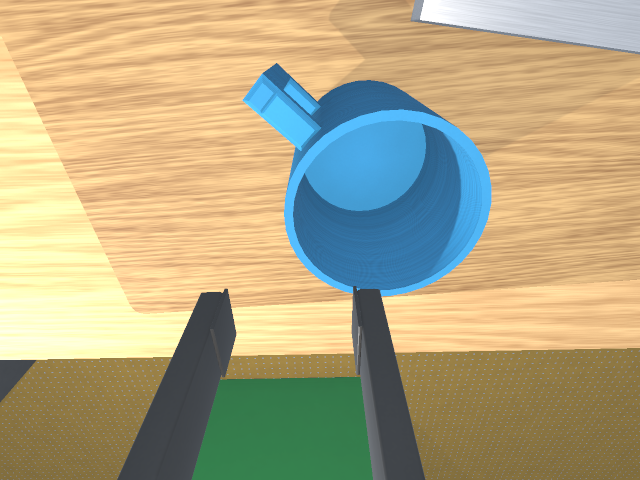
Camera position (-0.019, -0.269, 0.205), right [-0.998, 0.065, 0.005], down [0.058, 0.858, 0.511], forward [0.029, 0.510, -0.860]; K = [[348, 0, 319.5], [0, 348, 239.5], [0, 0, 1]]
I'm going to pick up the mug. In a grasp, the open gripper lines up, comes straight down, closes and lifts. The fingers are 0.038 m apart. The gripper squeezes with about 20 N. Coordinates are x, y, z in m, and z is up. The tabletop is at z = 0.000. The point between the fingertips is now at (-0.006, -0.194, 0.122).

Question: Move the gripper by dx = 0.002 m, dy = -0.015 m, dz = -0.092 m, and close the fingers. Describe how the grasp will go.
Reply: It's held firmly, and lifts cleanly.

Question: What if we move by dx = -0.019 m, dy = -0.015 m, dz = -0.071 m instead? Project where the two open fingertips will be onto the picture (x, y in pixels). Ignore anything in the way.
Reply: (298, 182) and (379, 180)

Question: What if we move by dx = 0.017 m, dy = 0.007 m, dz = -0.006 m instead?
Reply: (192, 318) and (302, 316)

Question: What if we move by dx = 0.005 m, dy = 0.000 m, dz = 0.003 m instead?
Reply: (213, 318) and (335, 316)
